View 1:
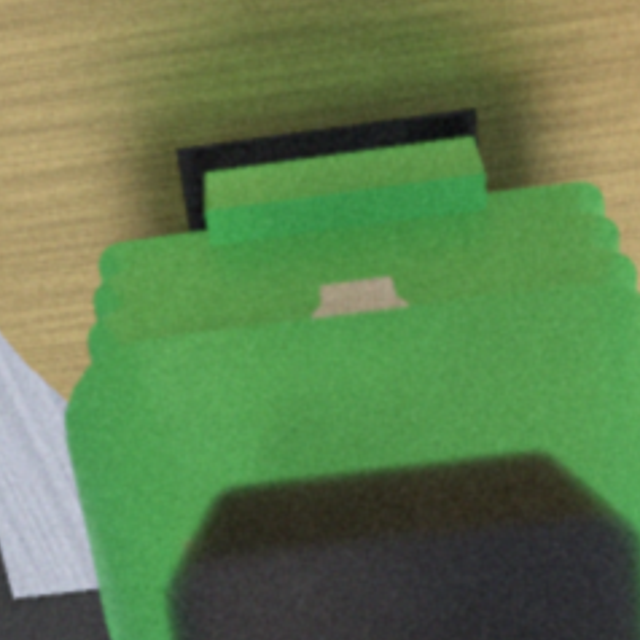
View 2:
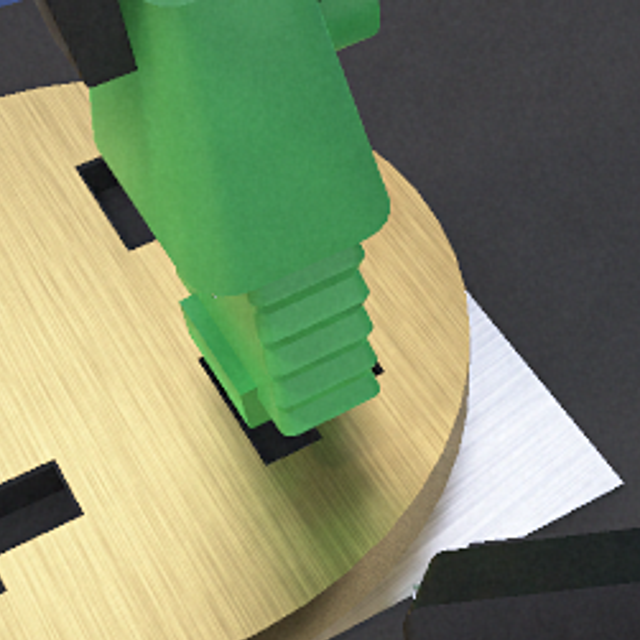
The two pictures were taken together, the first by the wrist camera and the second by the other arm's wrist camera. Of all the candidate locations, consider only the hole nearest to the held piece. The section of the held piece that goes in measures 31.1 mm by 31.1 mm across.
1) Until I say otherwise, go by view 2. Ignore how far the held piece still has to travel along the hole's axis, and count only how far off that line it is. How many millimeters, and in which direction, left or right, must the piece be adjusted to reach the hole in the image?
3 mm, right
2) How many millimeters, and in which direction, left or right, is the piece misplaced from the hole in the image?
3 mm, left
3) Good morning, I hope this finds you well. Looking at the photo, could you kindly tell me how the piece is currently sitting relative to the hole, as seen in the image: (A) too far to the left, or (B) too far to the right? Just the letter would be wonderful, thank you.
A
